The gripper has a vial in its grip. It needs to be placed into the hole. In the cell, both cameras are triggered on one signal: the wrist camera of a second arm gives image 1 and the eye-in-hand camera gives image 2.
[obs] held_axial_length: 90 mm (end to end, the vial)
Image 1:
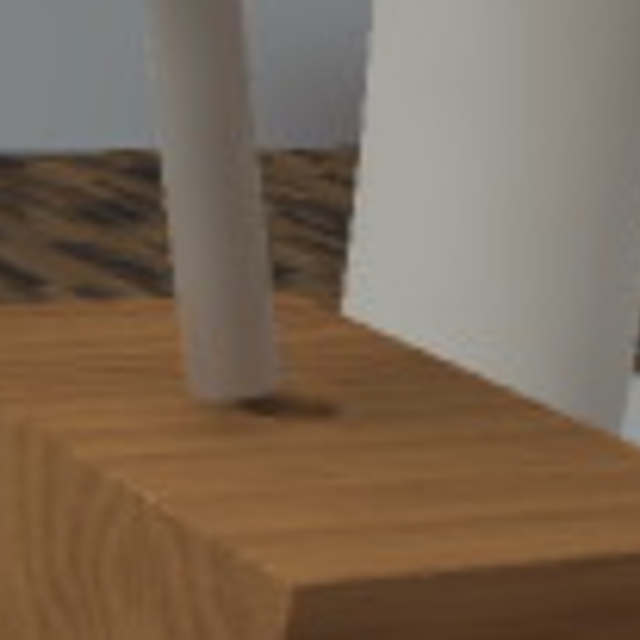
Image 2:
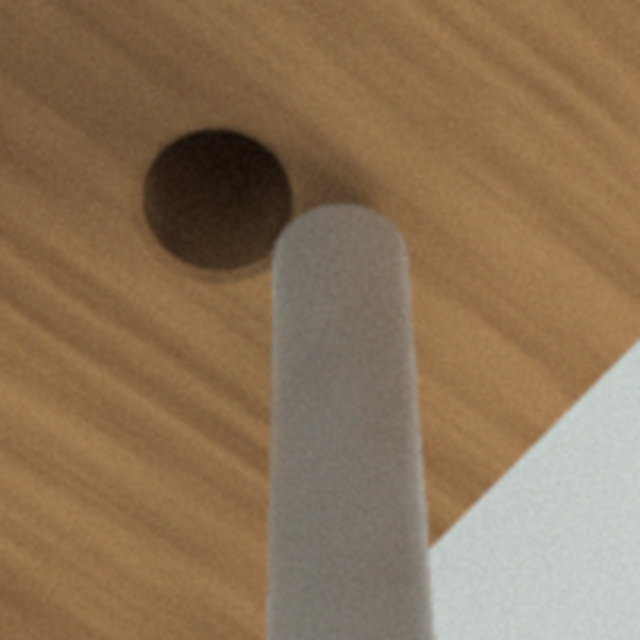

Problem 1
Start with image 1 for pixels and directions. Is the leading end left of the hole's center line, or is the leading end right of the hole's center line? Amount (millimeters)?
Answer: Left, 6 mm
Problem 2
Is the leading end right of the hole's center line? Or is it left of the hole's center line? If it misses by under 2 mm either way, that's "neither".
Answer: Left
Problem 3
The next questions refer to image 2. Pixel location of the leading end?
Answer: [340, 253]
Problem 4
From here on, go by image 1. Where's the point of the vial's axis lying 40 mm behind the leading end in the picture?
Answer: [198, 56]
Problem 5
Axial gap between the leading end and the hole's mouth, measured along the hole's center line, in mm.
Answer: 3 mm
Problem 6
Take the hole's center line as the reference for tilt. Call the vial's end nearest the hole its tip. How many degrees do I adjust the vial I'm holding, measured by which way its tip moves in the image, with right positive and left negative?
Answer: -14°
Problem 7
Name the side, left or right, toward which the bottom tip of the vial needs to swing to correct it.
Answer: left
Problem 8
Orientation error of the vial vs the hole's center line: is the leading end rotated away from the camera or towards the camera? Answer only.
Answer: Towards
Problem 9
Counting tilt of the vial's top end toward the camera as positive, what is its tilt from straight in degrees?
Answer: -4°
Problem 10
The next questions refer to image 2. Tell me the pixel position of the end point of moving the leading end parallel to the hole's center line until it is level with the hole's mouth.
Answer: [339, 239]
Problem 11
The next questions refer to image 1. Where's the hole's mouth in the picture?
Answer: [282, 402]
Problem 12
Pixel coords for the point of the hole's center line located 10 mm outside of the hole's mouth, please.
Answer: [293, 324]
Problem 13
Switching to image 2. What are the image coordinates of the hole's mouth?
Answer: [217, 205]
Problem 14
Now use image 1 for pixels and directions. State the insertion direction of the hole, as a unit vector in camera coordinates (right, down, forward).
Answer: [-0.08, 0.90, 0.42]
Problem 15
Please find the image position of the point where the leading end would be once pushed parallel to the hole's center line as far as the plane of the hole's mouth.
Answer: [231, 416]
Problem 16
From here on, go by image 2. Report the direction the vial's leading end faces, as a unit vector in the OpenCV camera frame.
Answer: [0.00, -0.71, 0.70]
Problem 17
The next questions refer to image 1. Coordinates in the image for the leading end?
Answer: [234, 393]
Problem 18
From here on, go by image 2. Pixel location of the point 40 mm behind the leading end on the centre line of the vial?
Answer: [349, 611]
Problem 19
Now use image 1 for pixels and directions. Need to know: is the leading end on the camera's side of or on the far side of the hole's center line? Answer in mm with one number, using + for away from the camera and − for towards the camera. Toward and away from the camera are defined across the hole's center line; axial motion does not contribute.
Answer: -9
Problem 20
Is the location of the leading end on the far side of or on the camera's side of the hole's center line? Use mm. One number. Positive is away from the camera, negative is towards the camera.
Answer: -9
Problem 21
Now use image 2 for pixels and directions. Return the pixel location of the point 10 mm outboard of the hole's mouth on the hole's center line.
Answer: [211, 251]
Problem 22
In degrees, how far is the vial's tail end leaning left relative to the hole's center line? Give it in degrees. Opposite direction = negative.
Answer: -1
